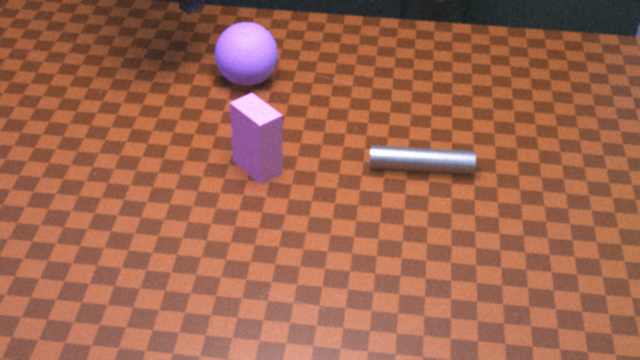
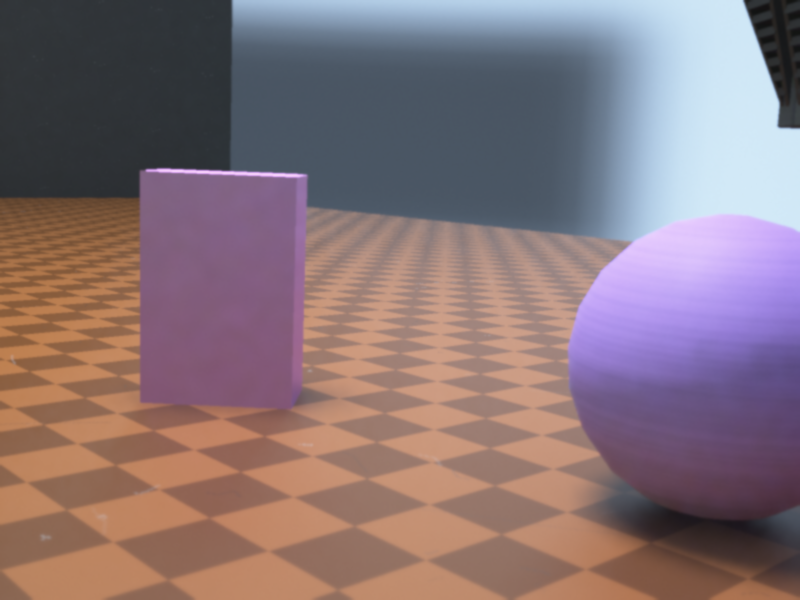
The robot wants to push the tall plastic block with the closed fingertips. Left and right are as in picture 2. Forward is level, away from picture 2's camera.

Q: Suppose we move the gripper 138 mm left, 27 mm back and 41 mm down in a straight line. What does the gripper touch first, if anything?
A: Nothing
